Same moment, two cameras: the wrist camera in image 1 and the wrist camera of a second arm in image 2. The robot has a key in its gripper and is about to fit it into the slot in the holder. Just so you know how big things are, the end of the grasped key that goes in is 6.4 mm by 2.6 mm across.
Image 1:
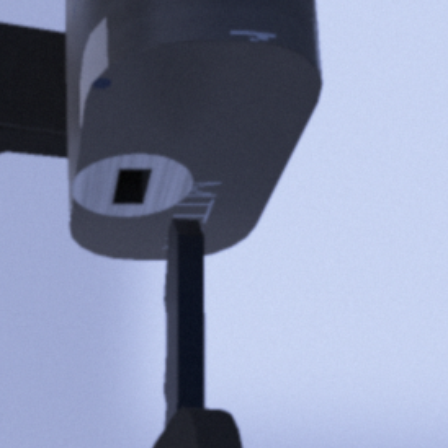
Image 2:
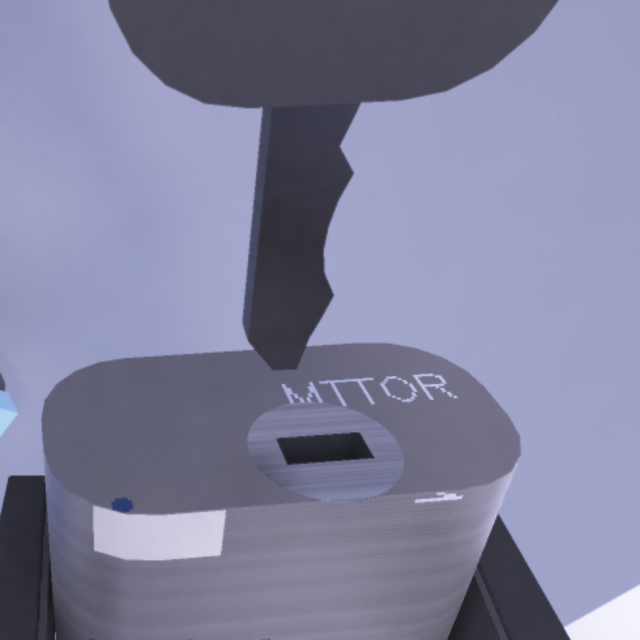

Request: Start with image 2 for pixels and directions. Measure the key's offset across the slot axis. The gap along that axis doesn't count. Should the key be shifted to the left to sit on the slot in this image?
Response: No
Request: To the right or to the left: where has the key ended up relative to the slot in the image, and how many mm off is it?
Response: To the left, 4.6 mm
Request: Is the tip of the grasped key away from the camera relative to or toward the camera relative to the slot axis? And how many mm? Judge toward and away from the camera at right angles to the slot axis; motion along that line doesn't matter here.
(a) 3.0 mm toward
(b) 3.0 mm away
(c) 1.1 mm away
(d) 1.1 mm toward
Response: b
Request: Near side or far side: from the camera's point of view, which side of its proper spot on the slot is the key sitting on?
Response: Far side
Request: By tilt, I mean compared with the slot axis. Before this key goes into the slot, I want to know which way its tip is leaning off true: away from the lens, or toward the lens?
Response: Away from the lens
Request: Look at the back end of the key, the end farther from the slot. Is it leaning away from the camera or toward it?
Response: Toward it
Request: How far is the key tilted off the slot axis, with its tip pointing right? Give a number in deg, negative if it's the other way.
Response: 1
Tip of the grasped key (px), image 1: (183, 224)
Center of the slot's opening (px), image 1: (131, 186)
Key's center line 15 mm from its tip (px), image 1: (183, 365)
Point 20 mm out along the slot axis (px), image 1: (137, 369)
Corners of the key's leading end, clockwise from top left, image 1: (172, 218), (198, 220), (193, 230), (168, 228)
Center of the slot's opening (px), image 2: (324, 448)
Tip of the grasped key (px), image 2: (281, 360)
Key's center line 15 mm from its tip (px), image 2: (304, 188)
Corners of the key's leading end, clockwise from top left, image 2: (266, 351), (289, 350), (296, 369), (272, 370)
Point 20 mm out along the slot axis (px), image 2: (371, 220)
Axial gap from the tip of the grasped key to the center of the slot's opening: 5.8 mm
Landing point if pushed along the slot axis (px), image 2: (272, 416)
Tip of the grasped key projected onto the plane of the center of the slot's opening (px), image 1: (180, 171)
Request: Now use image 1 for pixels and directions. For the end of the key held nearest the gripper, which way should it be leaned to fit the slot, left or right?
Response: right
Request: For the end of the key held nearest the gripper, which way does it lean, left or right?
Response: left
